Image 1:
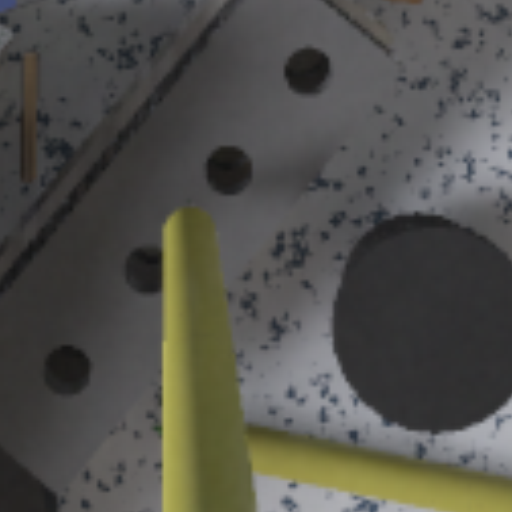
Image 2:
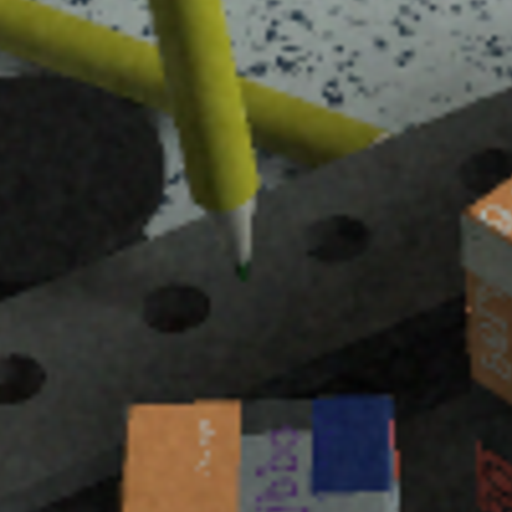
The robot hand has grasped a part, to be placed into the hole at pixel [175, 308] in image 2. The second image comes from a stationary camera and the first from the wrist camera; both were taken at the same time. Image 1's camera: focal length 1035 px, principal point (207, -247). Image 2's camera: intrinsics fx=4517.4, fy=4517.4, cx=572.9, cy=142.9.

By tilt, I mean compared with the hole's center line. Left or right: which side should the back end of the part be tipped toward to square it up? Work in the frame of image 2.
Right
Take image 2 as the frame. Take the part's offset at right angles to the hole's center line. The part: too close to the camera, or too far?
Too far
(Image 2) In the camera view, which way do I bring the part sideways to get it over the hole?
To the left
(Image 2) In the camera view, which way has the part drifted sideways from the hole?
To the right
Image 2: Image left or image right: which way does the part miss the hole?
Image right
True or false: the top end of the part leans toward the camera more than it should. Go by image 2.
True
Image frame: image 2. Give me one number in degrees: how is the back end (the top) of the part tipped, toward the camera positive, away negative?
+4°
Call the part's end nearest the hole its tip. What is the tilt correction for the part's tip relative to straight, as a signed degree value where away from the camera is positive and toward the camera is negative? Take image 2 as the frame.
-4°
